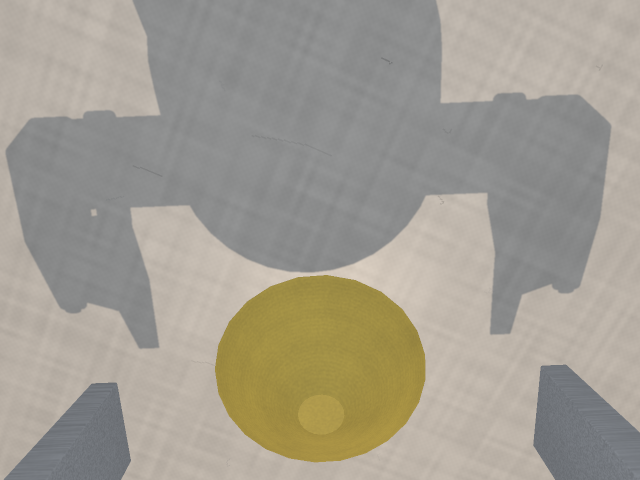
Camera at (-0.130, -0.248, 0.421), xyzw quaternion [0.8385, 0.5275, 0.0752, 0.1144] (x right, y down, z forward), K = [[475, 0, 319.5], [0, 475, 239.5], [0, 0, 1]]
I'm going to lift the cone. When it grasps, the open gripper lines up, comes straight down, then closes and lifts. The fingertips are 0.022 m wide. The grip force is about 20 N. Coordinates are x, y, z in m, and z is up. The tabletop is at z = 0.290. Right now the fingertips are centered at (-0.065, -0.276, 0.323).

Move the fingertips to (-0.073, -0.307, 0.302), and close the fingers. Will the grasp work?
No
